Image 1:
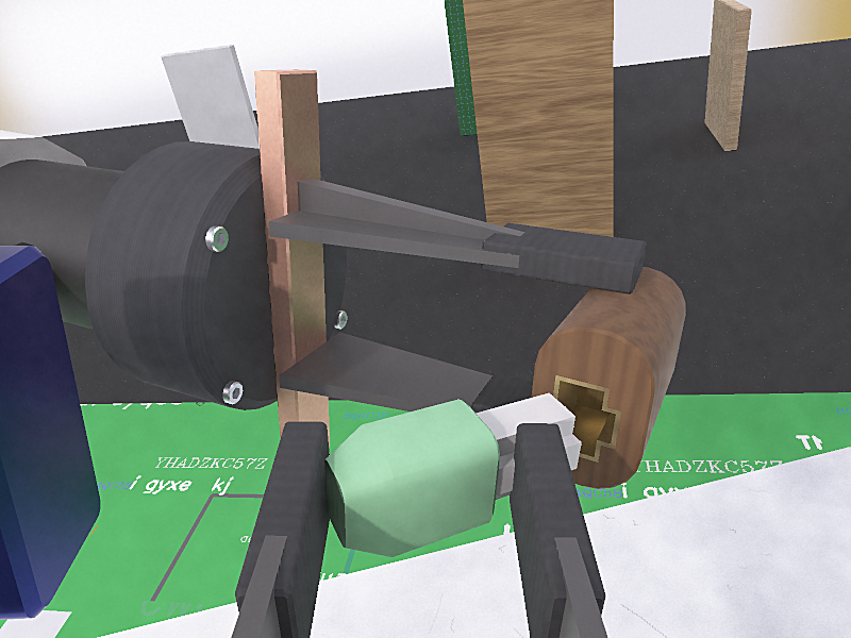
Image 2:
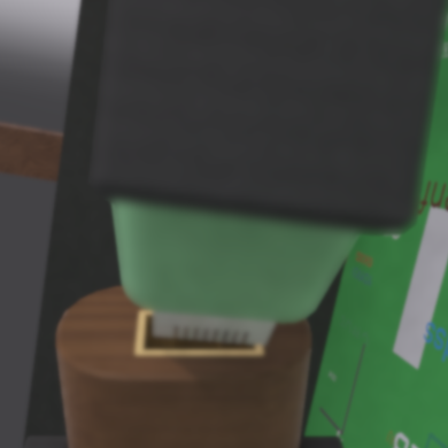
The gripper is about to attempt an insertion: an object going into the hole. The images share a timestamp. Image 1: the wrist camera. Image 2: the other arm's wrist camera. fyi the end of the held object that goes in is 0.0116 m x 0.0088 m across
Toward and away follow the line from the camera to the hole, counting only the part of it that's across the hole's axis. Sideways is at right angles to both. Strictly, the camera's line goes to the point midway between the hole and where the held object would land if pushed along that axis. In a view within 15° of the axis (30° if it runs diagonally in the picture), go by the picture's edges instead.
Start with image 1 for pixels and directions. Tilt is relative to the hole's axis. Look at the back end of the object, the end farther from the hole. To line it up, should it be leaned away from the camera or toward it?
Toward it

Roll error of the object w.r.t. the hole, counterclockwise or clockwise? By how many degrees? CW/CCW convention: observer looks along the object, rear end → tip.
Clockwise, 3.8 degrees

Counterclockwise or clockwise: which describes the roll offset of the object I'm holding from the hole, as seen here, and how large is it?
Clockwise, 3.8°.

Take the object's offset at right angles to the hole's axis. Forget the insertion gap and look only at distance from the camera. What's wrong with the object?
Too far from the camera.

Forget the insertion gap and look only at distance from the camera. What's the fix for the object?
Move it toward the camera.

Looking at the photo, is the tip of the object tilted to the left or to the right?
To the right.

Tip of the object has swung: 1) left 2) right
2
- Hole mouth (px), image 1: (577, 419)
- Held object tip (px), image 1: (558, 434)
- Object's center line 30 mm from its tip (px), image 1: (381, 489)
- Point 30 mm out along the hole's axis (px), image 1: (510, 533)
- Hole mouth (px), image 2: (198, 332)
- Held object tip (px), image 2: (211, 311)
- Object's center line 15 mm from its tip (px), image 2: (223, 248)
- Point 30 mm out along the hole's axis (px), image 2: (202, 48)
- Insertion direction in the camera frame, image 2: [0.00, 0.84, 0.54]
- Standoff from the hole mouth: 3.9 mm
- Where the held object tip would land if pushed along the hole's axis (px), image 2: (210, 341)
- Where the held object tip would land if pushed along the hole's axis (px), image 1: (565, 422)
